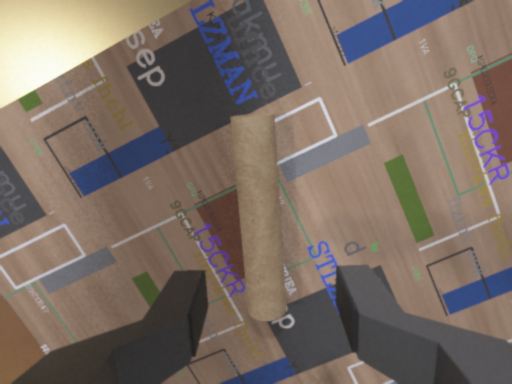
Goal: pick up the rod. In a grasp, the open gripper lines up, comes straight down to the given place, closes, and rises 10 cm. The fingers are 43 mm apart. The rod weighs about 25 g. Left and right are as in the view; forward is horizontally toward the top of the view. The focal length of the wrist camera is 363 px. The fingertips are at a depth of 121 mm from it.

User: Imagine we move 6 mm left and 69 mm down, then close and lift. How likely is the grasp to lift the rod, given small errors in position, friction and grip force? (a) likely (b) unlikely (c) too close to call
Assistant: c

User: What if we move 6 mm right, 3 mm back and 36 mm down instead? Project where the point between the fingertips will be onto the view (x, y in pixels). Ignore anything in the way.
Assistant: (282, 249)

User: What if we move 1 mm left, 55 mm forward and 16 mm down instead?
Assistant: (268, 116)

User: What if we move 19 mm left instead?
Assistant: (213, 286)
